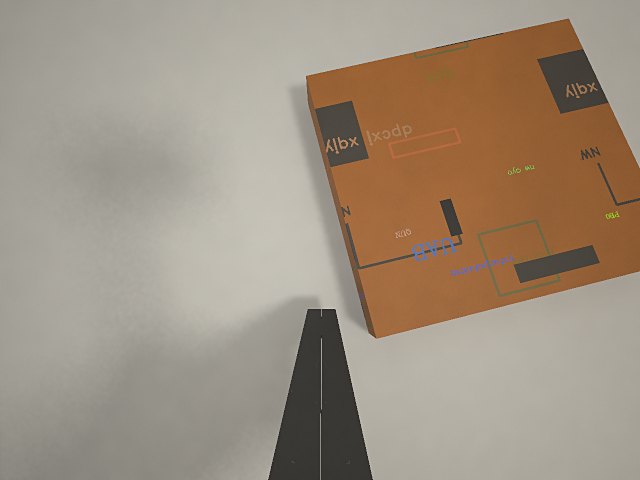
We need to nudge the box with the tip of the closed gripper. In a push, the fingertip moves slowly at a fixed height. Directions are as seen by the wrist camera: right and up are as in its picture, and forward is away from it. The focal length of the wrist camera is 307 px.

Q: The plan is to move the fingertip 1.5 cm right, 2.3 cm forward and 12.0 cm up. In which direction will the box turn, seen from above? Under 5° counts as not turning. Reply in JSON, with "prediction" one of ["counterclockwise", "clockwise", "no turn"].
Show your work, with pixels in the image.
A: The push goes from (321, 315) to (344, 115).
In the image, it goes mostly up.
The center of mass is at (471, 171).
The push's line passes left of the center of mass.
Pushing up, left of the center of mass, turns it clockwise.
Answer: {"prediction": "clockwise"}
